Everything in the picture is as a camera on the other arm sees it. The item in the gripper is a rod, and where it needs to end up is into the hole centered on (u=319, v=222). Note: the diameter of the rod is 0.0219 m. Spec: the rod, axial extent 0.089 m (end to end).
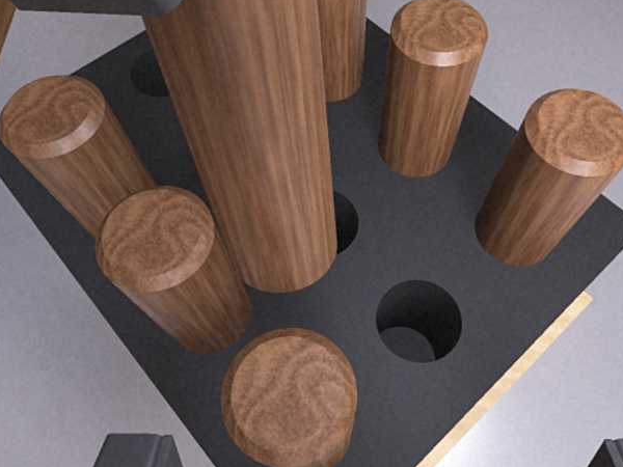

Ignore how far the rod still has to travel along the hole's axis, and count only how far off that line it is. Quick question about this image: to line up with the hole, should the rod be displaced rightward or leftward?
It should be displaced rightward.
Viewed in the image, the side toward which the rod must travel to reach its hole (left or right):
Right
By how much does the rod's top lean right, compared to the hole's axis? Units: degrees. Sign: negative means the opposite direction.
-1
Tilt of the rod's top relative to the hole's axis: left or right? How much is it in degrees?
1 degree left
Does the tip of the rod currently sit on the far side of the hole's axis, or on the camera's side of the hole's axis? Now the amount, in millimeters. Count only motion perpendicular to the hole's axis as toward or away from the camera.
22.5 mm to the camera's side
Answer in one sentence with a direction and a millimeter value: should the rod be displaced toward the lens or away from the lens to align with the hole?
It should be displaced 22.5 mm away from the lens.
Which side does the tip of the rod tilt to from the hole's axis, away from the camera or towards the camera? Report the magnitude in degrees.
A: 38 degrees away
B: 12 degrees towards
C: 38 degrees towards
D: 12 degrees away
B
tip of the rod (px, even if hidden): (284, 252)
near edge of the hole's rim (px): (325, 258)
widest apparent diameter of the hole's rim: 79 px
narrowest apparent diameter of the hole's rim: 69 px
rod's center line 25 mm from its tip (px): (265, 165)
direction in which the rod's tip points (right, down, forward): [0.05, 0.61, 0.79]
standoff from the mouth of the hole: 31.6 mm
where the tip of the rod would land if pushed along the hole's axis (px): (296, 302)
